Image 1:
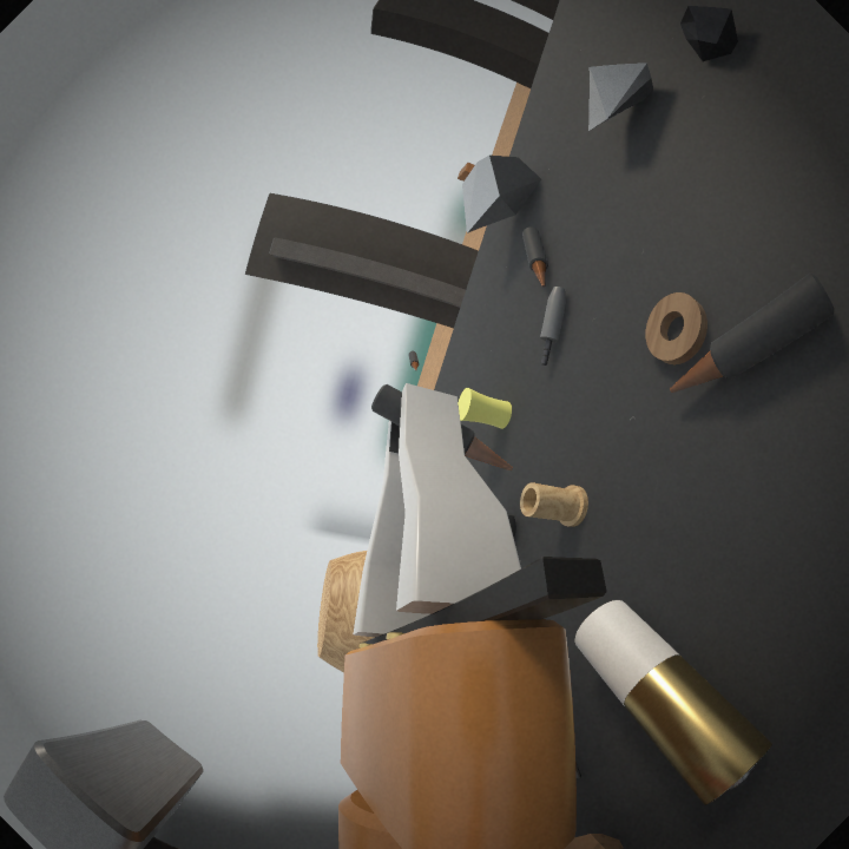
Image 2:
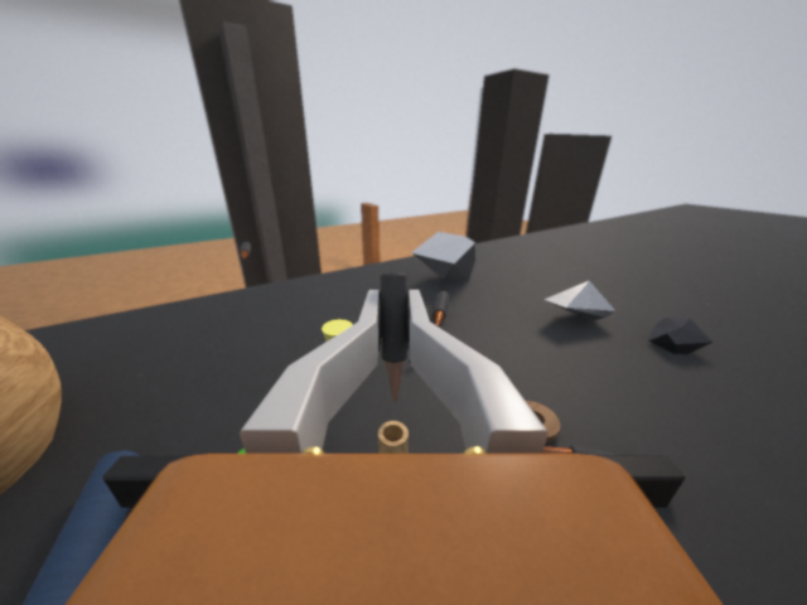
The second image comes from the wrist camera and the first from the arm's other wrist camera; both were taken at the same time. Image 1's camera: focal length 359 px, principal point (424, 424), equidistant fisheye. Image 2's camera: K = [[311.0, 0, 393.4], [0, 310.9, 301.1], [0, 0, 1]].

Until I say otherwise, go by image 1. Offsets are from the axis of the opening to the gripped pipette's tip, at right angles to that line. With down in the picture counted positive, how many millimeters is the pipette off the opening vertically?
-10.6 mm
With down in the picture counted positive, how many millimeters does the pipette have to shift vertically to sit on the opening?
10.6 mm
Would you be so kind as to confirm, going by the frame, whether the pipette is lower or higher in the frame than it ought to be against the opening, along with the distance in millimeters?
Higher, 10.6 mm
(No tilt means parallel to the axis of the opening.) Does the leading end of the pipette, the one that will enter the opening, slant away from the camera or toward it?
toward
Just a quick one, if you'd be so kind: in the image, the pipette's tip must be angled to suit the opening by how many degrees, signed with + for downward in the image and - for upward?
-16.7°
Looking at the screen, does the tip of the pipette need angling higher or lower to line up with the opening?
Higher
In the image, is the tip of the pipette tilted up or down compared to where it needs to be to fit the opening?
down
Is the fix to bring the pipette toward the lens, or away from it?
Toward the lens, 6.6 mm.
